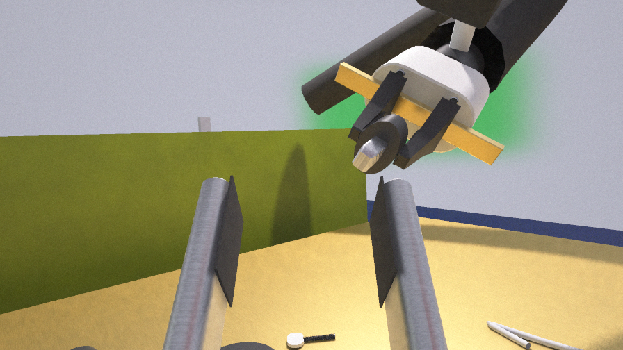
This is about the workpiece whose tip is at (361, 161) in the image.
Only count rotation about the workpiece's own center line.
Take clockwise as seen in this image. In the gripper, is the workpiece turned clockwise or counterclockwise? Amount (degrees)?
clockwise, 6.3°
